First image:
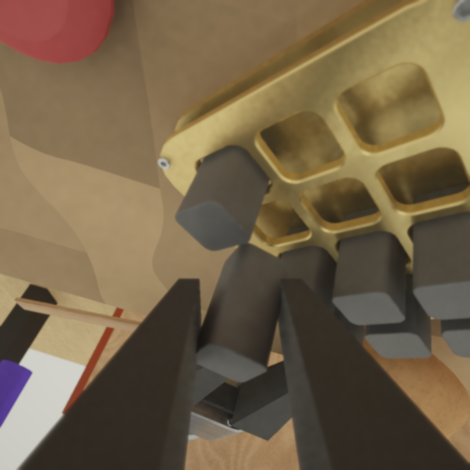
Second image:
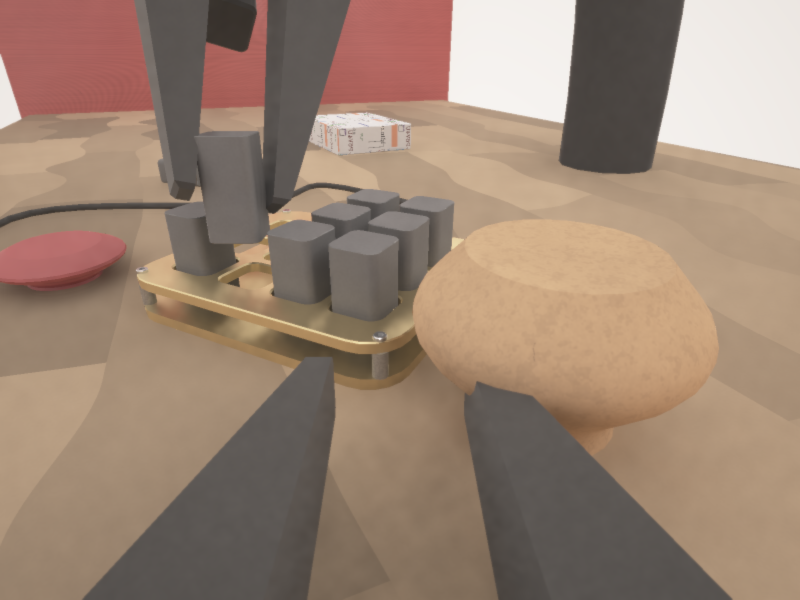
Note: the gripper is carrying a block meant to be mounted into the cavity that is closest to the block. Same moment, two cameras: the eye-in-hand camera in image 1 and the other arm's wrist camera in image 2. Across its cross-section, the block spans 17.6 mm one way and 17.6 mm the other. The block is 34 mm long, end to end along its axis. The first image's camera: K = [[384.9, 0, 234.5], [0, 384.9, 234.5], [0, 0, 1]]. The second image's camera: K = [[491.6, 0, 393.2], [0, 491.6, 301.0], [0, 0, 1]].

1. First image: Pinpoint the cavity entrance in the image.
(275, 225)

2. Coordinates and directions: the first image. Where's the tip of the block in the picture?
(256, 264)

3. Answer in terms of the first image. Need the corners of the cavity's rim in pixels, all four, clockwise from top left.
(236, 213), (283, 198), (314, 237), (267, 248)

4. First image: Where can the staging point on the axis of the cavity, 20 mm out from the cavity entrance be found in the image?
(261, 273)

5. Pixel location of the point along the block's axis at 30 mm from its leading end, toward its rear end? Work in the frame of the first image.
(231, 350)

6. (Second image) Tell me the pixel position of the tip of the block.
(241, 236)

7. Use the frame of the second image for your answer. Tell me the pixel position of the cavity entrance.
(253, 274)

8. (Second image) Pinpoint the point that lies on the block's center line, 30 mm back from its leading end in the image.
(228, 146)

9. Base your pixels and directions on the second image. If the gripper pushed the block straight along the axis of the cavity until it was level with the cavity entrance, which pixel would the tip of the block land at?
(247, 278)

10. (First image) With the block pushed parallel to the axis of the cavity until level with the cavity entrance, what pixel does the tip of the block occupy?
(267, 227)

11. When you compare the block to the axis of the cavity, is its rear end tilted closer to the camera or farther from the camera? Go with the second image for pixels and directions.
farther

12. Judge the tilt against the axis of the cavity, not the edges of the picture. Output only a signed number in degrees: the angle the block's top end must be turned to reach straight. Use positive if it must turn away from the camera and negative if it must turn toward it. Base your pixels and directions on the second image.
-3

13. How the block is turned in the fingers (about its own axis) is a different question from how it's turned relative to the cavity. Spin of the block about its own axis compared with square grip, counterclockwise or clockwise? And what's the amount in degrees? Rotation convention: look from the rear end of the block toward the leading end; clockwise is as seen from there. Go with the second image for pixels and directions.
clockwise, 26°

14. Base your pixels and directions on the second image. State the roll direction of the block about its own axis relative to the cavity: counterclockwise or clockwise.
counterclockwise

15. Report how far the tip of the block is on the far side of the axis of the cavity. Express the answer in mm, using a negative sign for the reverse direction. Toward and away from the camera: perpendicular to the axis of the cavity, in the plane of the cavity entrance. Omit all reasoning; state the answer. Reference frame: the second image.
-2

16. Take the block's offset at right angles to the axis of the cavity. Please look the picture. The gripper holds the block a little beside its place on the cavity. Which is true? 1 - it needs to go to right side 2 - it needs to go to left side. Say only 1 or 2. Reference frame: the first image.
1

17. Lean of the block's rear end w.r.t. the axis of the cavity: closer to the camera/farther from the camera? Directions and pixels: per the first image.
closer

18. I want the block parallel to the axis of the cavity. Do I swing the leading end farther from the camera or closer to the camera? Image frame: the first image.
closer
